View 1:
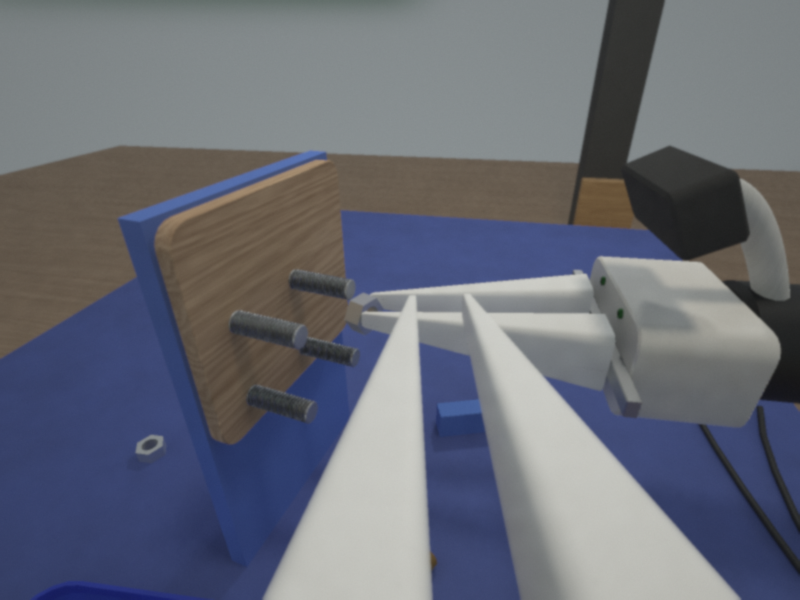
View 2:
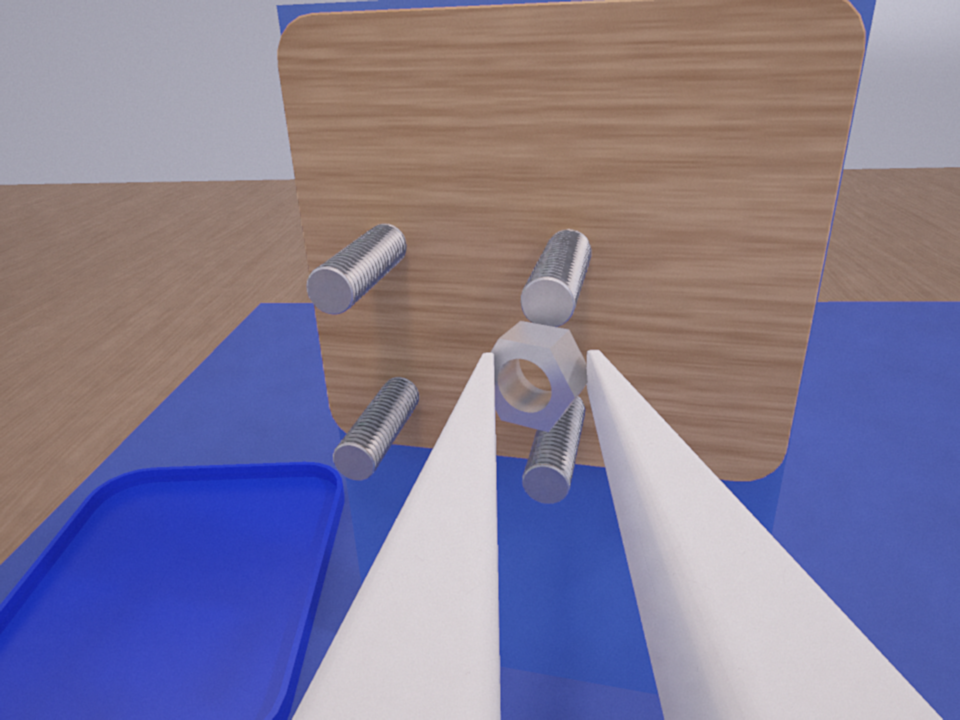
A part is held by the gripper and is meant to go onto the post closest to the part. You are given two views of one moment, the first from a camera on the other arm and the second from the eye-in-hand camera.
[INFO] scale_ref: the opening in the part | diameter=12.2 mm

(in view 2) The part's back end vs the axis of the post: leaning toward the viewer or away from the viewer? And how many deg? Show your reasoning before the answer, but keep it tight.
Leading end at (544, 365)
10 mm back along its center line: (524, 385)
If it were straight, that would be at (537, 387)
The difference has a component of 3.4 px away from the viewer
At about 4.24 px/mm, that's 3.4 / 4.24 = 0.8 mm
Its back end leans asin(0.8 / 10) = 5° that way, so its leading end points toward the viewer
Final answer: 5° away
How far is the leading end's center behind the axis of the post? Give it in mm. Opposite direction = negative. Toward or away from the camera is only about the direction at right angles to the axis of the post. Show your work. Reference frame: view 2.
View 2: leading end at (544, 365), post at (547, 303)
View 1: leading end at (357, 311), post at (351, 289)
Let g be the gap along the axis, d the offset away from view 2's camera, and s the offset to the right in view 2
s ≈ 4.1 mm
In view 2 it looks 12.5 mm out along the axis: 0.39 g + 0.92 d - 0.03 s = 12.5
In view 1 it looks 5.7 mm out along the axis: 0.9 g + 0.1 d + 0.42 s = 5.7
Solving: g = 3.0 mm, d = 12.4 mm
Final answer: 12.4
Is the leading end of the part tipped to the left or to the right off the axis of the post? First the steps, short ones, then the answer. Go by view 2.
Leading end at (544, 365)
10 mm back along its center line: (524, 385)
If it were straight, that would be at (537, 387)
The difference has a component of 12.4 px to the left
At about 4.91 px/mm, that's 12.4 / 4.91 = 2.5 mm
Its back end leans asin(2.5 / 10) = 14° that way, so its leading end points to the right
Final answer: Right
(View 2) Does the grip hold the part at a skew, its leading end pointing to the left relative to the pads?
No
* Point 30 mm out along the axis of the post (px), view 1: (401, 299)
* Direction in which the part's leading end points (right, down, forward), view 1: [-0.80, -0.29, 0.53]
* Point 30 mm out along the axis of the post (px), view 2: (521, 367)
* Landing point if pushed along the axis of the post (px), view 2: (546, 359)
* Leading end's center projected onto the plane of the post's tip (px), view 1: (352, 310)
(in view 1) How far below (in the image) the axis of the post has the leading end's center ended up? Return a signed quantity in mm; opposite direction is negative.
11.1
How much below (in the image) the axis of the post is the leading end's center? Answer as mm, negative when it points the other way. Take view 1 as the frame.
11.1
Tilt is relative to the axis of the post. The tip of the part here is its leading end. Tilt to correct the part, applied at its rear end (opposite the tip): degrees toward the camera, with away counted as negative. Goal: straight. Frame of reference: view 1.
-13°
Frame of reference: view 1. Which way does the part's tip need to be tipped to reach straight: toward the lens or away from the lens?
Toward the lens, by 13°.
